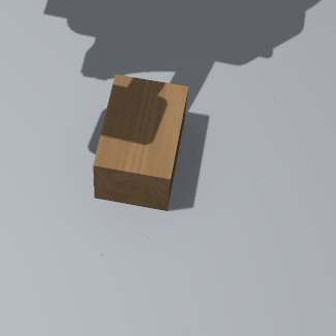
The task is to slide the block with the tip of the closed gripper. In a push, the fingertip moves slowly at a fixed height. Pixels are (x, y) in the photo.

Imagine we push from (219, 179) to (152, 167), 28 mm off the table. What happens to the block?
It slides, and turns clockwise by about 20° (seen from above).
